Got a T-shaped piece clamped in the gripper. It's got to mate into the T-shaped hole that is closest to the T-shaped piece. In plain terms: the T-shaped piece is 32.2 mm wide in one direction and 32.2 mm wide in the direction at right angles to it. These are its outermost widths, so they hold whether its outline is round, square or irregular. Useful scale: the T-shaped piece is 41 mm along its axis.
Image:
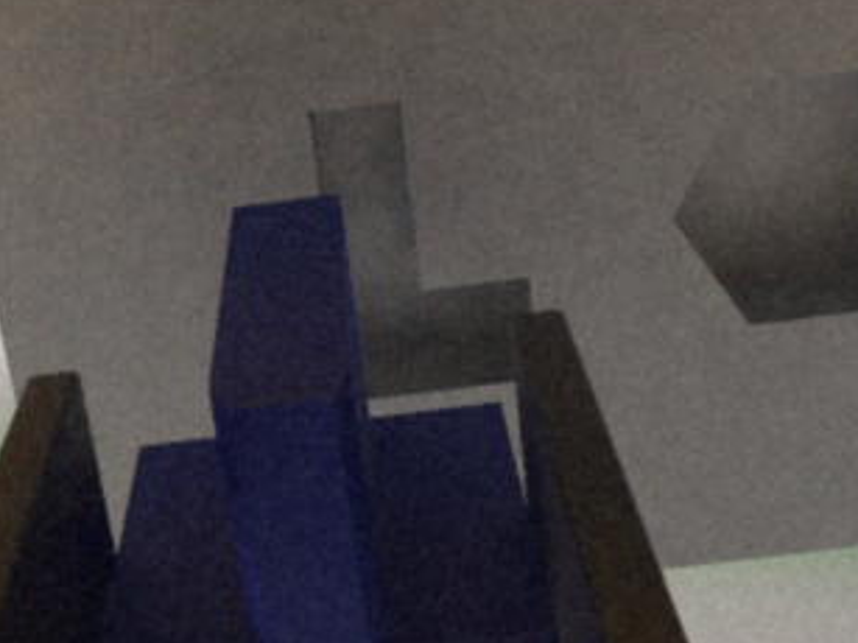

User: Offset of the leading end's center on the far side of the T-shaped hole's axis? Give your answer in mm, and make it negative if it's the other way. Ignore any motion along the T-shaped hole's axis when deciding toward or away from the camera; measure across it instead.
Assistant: -1.2
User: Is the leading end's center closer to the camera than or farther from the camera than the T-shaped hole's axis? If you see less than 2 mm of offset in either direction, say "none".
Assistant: none
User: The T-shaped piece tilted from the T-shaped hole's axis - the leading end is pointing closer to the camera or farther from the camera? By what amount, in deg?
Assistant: 0°
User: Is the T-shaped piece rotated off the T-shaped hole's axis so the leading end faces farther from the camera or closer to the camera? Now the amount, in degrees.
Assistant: 0°
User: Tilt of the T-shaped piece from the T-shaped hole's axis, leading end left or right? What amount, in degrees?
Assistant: 0°
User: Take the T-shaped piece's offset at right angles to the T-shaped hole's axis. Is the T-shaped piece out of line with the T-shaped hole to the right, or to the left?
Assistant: left
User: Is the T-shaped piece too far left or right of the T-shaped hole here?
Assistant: left
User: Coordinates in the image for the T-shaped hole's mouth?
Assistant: [373, 257]
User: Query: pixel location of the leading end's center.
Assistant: [312, 371]
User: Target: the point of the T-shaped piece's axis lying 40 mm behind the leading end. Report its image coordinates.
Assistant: [312, 600]
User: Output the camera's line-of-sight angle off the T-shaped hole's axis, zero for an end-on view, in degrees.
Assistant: 19°
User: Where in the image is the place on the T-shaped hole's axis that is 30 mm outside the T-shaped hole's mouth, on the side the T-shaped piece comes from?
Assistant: [383, 363]
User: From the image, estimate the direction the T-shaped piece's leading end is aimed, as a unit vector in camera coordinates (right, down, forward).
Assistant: [0.00, -0.42, 0.91]
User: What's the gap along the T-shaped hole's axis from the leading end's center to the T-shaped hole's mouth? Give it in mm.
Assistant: 34.0 mm
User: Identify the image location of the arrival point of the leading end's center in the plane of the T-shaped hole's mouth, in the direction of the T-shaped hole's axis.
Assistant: [312, 249]
